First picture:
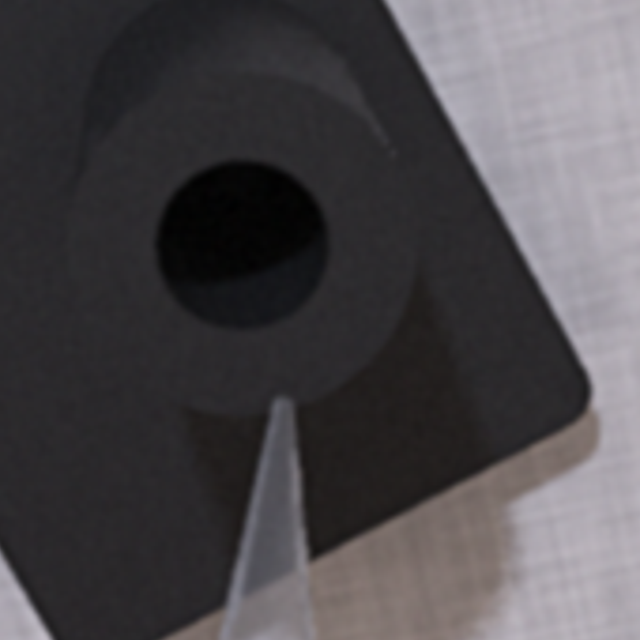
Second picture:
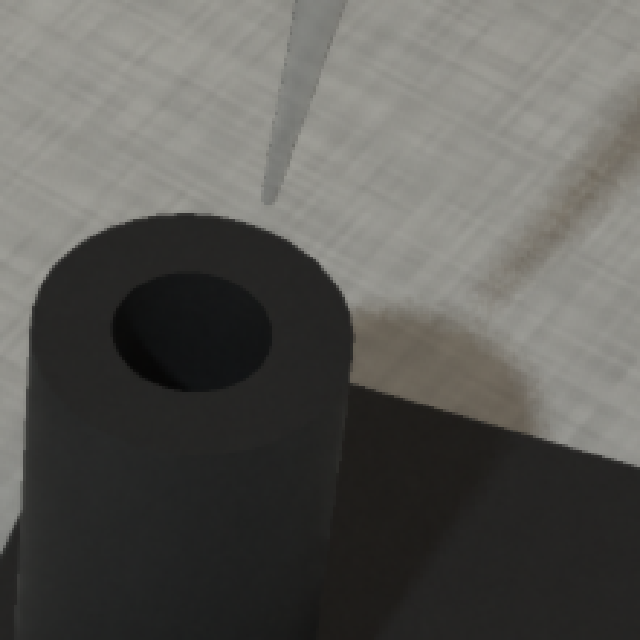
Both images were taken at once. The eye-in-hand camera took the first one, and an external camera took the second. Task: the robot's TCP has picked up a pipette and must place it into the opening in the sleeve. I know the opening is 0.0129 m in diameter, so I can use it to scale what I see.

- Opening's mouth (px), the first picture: (242, 245)
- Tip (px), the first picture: (283, 405)
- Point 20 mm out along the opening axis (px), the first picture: (254, 318)
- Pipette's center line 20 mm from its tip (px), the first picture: (275, 522)
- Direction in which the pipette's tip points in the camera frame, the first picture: [0.08, -0.21, 0.97]
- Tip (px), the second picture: (267, 199)
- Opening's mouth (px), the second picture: (192, 331)
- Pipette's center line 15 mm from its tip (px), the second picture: (302, 70)
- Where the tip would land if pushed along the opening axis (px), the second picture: (262, 253)
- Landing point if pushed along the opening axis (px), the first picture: (278, 379)

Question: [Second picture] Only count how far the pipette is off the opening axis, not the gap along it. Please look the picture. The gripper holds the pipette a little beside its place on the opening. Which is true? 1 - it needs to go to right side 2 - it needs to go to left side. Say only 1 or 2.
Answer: 2

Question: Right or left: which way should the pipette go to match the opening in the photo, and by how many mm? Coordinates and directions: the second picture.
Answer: Left, 5.0 mm

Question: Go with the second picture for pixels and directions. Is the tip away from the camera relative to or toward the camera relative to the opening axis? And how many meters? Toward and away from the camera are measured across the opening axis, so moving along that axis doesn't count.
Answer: 0.0093 m away

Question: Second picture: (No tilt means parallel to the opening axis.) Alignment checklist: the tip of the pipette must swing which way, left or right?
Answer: right

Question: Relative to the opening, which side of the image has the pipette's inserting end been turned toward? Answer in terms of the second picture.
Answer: Left
